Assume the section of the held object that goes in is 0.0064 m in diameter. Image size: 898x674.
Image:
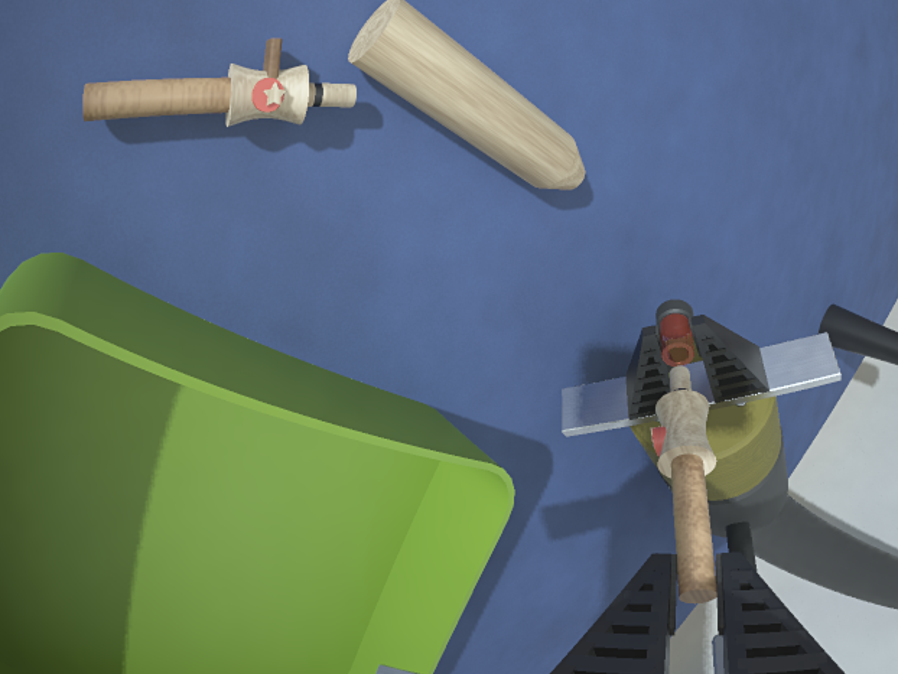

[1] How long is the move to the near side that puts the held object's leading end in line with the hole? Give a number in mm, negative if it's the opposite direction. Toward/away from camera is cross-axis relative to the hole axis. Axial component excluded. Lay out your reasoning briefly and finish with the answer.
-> Tip at (679, 372), hole at (677, 355)
Gap along the axis ≈ 17.7 mm
Pushed straight in, it lands at (676, 336)
Its miss has a component of 18.4 px to the near side
Scale that way ≈ 2.18 px/mm
Offset = 18.4 / 2.18 = 8.4 mm
Answer: -8.4
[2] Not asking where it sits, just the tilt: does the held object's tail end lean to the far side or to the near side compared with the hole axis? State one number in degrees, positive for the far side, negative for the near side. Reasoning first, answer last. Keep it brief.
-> If it were straight, the held object would be seen about 44° from end-on
It's seen about 44° from end-on
Its tail end leans 44 - 44 = 0°
Answer: 0
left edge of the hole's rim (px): (667, 355)
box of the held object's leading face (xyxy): [669, 365, 689, 380]
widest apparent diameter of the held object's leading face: 20 px
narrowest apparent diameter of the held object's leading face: 14 px
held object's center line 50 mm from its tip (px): (690, 508)
